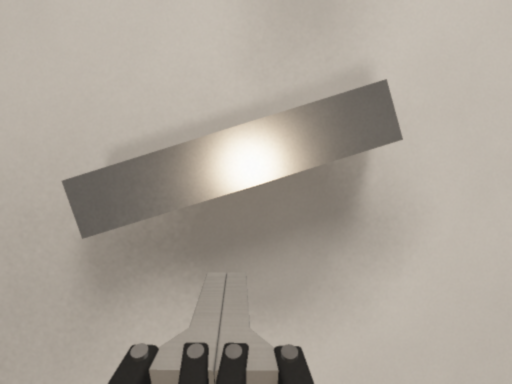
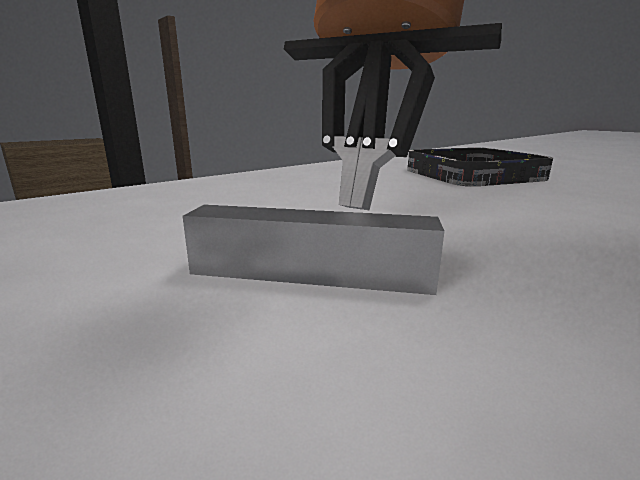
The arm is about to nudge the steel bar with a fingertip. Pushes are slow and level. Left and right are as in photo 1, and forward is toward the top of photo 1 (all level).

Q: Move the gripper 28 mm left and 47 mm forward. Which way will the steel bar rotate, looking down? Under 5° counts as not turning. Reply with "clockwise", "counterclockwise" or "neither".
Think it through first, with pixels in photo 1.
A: The push goes from (226, 287) to (151, 166).
In photo 1, it goes mostly up.
The center of mass is at (234, 161).
The push's line passes left of the center of mass.
Pushing up, left of the center of mass, turns it clockwise.
Answer: clockwise

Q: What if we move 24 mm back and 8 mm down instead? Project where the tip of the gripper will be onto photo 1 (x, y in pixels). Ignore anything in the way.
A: (229, 334)
